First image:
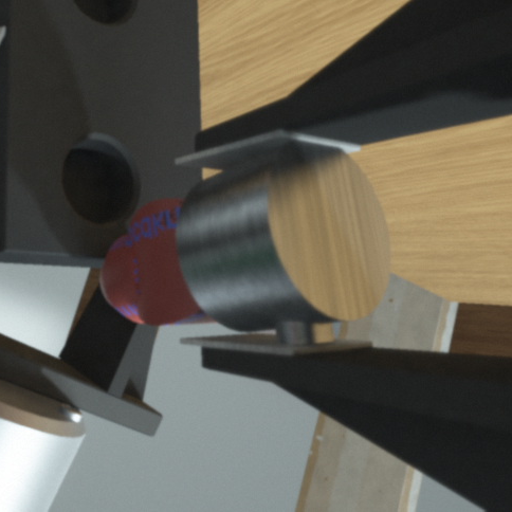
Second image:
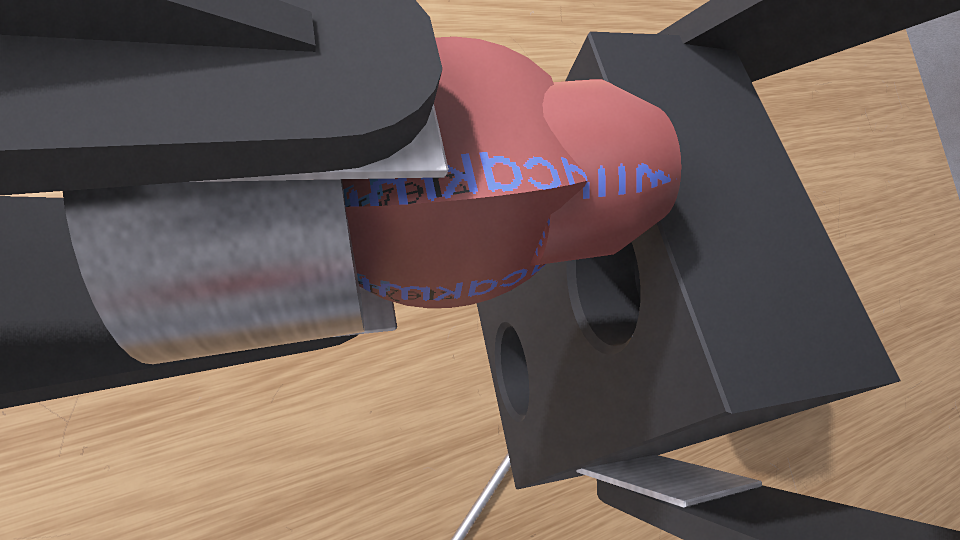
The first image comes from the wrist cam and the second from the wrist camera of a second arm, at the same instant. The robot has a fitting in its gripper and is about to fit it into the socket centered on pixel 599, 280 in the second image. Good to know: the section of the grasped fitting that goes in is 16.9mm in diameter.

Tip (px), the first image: (124, 282)
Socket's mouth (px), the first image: (101, 180)
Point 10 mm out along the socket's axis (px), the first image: (132, 170)
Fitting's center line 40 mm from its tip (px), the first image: (292, 236)
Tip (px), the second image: (650, 164)
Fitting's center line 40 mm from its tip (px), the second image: (224, 209)
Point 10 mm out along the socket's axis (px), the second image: (526, 287)
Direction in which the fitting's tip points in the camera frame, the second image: [0.97, -0.13, 0.20]
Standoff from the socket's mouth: 2.0 mm
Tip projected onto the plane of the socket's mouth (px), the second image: (667, 163)
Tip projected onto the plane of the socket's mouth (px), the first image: (118, 282)
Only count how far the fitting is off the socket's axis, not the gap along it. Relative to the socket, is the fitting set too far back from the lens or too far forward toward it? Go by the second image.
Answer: Too far forward toward the lens, 15.9 mm.
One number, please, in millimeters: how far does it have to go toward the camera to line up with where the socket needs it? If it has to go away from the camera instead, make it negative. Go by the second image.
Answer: -15.9 mm
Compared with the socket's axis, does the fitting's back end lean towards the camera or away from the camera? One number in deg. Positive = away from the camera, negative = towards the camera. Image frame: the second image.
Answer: 5
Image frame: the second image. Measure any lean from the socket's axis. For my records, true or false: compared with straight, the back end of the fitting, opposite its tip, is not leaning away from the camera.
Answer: False
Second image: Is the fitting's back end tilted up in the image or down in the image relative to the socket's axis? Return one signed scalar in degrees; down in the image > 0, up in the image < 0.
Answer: 3
